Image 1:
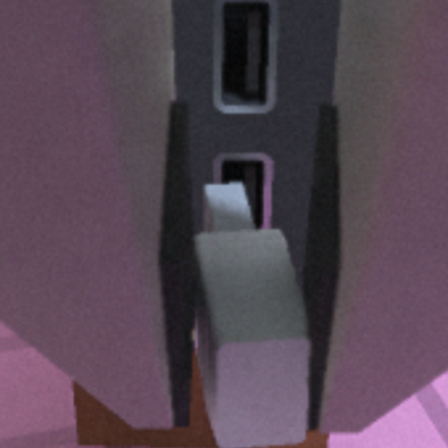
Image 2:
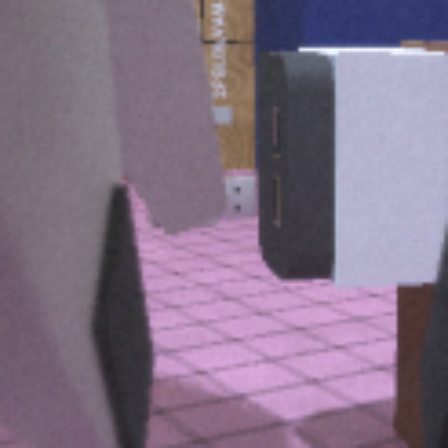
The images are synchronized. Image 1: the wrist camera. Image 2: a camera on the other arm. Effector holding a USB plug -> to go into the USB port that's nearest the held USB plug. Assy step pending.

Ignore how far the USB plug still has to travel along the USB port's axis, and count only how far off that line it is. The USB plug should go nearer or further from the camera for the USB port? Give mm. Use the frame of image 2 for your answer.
Nearer, 2.0 mm.

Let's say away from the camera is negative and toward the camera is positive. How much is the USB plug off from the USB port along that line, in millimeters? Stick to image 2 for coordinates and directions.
-2.0 mm

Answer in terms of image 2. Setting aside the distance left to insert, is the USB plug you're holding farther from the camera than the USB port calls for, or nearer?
Farther

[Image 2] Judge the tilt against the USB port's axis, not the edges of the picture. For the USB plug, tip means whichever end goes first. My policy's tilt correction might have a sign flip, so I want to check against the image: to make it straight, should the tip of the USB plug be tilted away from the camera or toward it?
The tip should be tilted toward the camera.

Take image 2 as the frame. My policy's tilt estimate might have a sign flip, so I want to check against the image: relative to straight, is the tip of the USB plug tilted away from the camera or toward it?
The tip is tilted away from the camera.

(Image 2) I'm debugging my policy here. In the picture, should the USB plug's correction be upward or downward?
Downward
